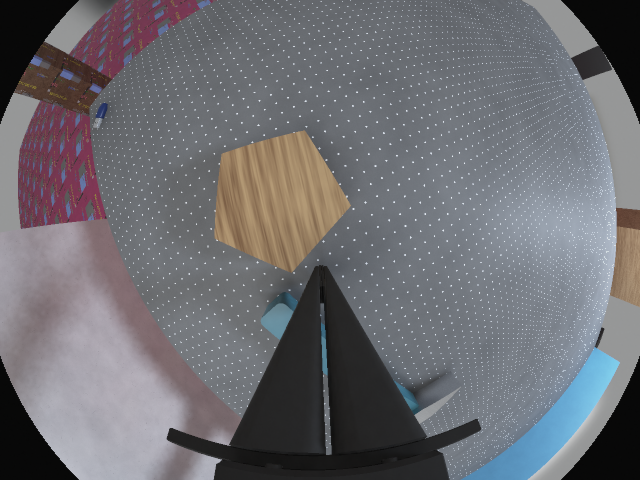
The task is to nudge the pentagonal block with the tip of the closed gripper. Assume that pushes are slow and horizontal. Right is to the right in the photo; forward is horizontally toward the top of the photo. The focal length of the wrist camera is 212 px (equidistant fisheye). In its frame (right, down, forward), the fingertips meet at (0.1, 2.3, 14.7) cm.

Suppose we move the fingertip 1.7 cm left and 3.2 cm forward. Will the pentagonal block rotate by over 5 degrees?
No
